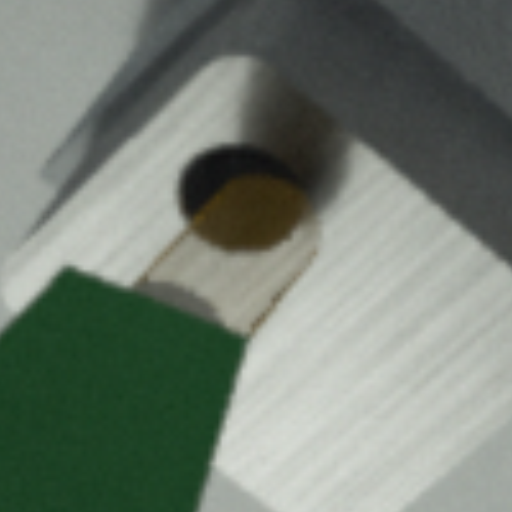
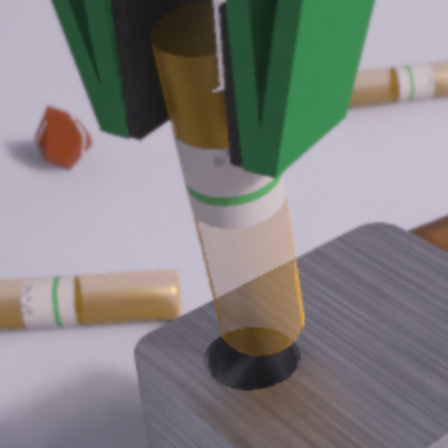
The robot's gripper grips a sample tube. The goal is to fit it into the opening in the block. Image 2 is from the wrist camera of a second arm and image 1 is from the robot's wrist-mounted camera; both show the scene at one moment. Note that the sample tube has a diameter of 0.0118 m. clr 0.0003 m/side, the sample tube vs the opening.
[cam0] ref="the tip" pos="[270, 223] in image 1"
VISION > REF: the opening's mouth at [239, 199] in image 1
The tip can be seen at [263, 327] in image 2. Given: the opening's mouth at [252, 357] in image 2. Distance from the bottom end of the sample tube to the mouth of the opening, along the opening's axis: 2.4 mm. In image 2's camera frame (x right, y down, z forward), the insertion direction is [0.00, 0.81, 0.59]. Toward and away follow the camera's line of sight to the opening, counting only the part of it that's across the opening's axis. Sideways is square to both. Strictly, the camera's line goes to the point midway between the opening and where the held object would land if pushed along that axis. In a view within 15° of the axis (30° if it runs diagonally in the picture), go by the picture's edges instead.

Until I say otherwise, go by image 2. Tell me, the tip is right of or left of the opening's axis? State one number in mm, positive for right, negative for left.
+1.9
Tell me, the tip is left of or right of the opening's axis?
Right
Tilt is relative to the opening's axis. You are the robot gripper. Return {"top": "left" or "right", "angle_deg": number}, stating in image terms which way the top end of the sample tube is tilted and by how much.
{"top": "left", "angle_deg": 5.4}
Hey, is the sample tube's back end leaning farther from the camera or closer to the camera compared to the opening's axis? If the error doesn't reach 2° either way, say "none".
Closer
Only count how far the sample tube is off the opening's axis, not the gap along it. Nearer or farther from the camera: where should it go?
nearer
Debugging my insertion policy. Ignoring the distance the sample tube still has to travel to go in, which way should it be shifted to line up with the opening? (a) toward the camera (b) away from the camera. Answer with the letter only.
a
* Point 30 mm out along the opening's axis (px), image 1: [148, 373]
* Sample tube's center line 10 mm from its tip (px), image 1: [229, 269]
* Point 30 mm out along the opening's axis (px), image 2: [238, 166]
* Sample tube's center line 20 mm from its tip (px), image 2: [242, 217]
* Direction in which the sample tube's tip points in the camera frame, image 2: [0.08, 0.71, 0.69]
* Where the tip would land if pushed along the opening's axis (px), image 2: [264, 340]
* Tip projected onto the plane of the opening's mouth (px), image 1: [275, 211]
